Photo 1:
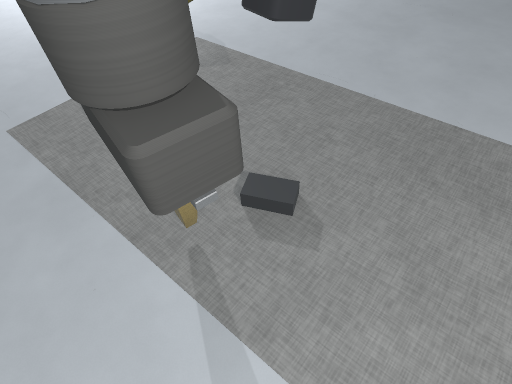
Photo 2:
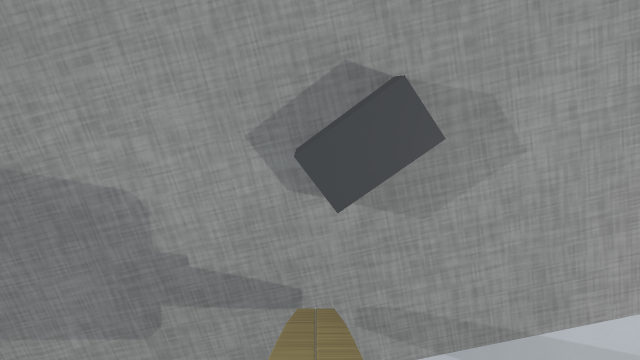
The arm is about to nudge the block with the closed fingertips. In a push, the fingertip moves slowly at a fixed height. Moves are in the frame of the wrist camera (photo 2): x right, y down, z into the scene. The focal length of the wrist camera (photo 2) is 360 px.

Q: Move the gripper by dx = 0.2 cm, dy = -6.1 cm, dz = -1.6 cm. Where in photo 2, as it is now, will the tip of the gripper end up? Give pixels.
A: [320, 149]

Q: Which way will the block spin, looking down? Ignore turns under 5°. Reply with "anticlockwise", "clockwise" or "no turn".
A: clockwise
